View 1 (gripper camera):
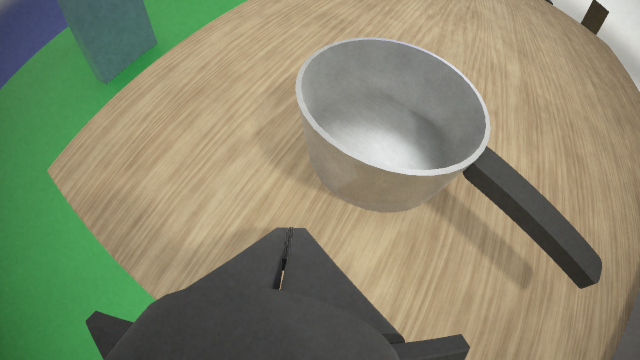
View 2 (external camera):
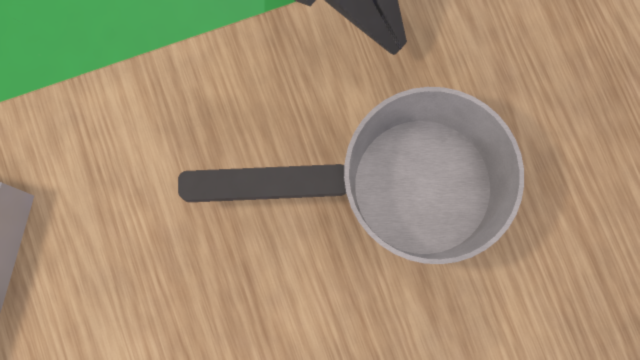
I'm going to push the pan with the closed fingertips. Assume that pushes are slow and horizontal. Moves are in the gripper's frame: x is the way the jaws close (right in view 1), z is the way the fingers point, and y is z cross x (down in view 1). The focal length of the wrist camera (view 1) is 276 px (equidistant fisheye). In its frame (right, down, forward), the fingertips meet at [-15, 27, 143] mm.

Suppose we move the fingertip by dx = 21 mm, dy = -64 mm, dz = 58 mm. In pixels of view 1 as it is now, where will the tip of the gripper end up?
[328, 113]

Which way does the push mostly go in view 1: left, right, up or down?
up

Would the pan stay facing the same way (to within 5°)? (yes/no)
no
